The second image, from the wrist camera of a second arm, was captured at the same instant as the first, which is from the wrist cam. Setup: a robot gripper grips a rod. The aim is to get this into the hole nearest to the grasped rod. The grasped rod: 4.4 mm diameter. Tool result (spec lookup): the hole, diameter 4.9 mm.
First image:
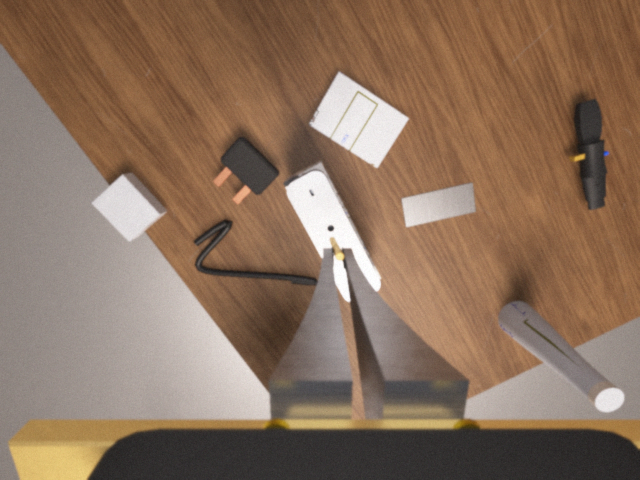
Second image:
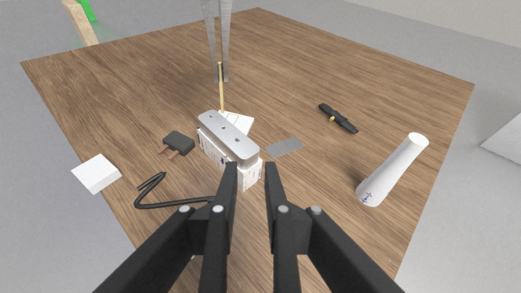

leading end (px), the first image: [332, 239]
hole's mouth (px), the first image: [330, 228]
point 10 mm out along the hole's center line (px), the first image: [331, 231]
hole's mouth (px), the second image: [223, 127]
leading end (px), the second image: [222, 112]
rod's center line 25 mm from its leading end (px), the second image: [221, 94]
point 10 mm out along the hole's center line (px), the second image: [223, 122]
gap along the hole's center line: 26.5 mm
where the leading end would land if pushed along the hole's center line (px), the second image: [223, 128]
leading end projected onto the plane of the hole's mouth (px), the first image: [330, 229]
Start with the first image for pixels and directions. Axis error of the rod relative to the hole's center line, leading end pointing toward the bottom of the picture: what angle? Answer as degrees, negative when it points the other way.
8
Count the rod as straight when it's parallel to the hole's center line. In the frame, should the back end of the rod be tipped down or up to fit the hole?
down
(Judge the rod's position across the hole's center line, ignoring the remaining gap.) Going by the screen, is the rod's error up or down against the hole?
The error is down on the screen.
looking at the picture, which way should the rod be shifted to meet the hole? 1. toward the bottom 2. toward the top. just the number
2
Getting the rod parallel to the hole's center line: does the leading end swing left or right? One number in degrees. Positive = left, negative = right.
-1
